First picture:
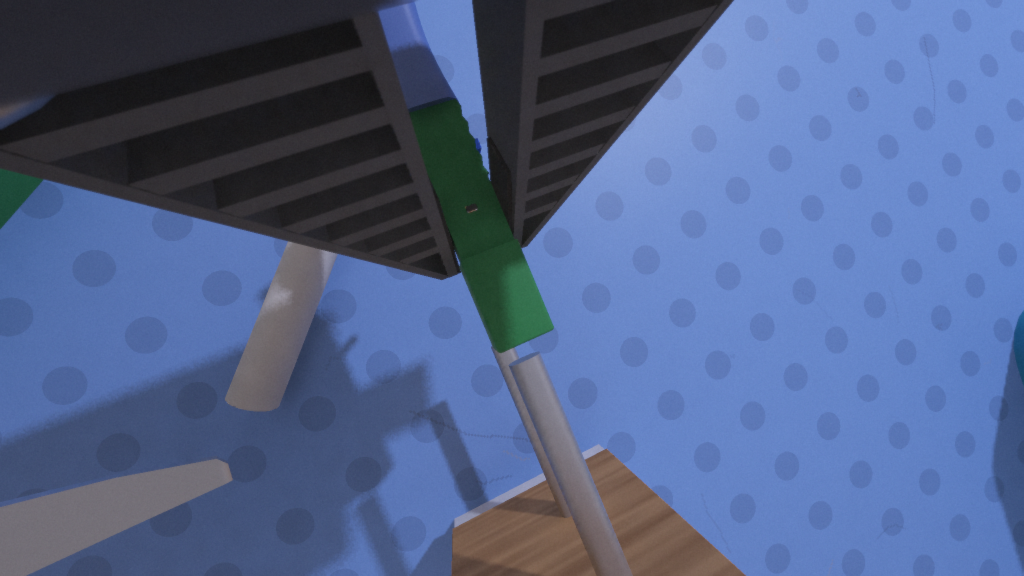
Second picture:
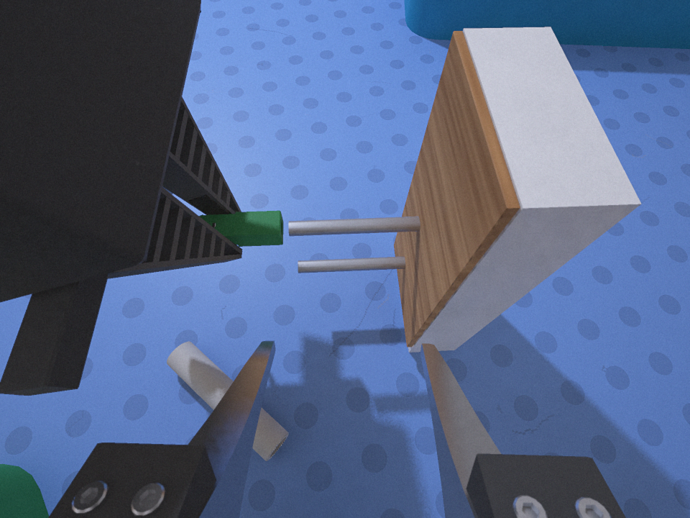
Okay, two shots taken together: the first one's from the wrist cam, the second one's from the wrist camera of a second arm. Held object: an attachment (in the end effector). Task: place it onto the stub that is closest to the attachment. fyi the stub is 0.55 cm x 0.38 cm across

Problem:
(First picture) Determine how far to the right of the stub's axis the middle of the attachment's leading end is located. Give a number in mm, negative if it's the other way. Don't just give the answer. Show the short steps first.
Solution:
Leading end at x=523, y=339, stub at x=524, y=358
Gap along the axis ≈ 2.7 mm
Pushed straight on, it lands at x=529, y=354
Its miss has a component of 6.2 px to the right
Scale that way ≈ 6.16 px/mm
Offset = 6.2 / 6.16 = 1.0 mm
Final answer: 1.0
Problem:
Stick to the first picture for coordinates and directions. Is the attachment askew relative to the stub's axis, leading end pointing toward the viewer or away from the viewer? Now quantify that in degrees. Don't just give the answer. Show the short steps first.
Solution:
If it were straight, the attachment would be seen about 82° from end-on
It's seen about 82° from end-on
Its rear end leans 82 - 82 = 0°
Final answer: 0°
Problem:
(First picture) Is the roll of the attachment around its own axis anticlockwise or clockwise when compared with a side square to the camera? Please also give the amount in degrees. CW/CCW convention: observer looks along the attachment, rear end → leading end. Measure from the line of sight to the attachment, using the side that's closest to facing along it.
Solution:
9° anticlockwise
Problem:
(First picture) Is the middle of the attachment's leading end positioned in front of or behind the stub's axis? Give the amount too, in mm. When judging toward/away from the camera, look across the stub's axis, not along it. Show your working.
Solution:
The first picture: leading end at x=523, y=339, stub at x=524, y=358
The second picture: leading end at x=281, y=227, stub at x=289, y=228
Let g be the gap along the axis, d the offset away from the first picture's camera, and s the offset to the right in the first picture
s ≈ 1.0 mm
In the first picture it looks 2.9 mm out along the axis: 0.98 g + 0.19 d = 2.9
In the second picture it looks -0.4 mm across the axis (down is positive): 0.41 d - 0.91 s = -0.4
Solving: g = 2.7 mm, d = 1.2 mm
Final answer: 1.2 mm behind
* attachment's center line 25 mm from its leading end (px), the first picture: x=464, y=198
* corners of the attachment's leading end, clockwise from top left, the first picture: x=493, y=349, x=543, y=327, x=555, y=329, x=499, y=354
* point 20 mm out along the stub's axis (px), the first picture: x=476, y=243
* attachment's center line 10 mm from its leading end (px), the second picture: x=252, y=228
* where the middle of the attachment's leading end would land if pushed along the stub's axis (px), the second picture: x=289, y=227
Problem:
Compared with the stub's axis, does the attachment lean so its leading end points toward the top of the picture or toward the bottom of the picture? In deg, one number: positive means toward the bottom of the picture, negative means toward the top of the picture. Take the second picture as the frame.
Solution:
0
